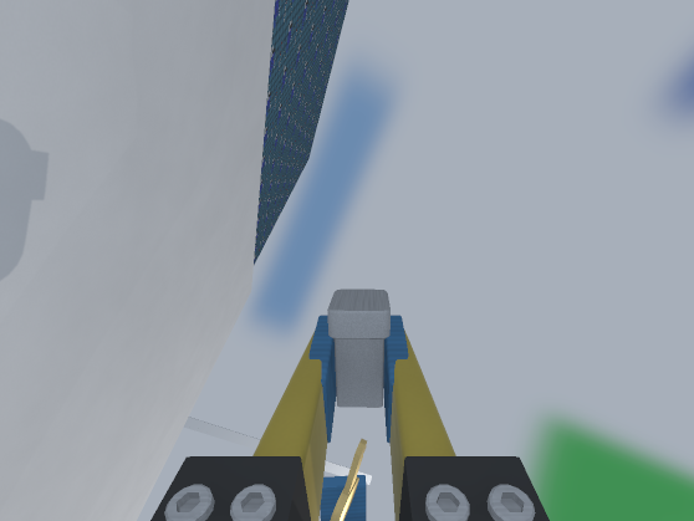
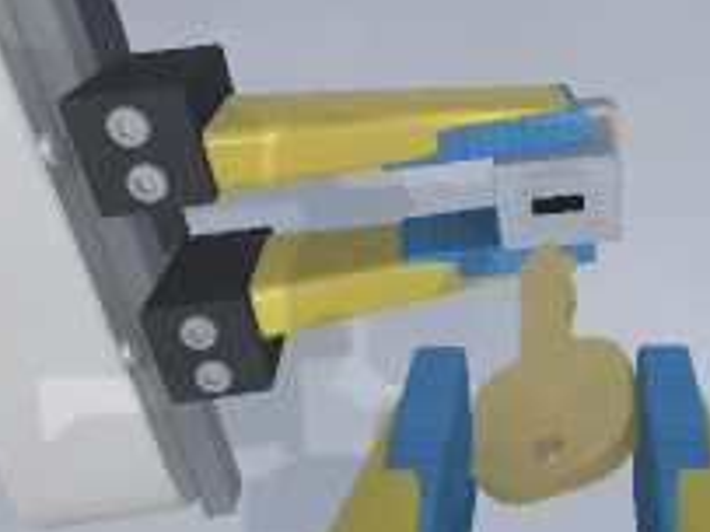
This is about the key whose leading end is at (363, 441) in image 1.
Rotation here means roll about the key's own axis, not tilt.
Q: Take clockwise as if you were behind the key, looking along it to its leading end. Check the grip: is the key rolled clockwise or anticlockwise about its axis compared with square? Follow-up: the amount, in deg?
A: anticlockwise, 24°
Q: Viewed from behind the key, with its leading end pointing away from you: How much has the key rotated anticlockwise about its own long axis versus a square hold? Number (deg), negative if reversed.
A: 24
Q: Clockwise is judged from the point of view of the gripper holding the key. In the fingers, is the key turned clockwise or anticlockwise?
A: anticlockwise
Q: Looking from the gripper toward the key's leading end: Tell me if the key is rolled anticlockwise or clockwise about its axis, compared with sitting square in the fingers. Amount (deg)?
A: anticlockwise, 24°
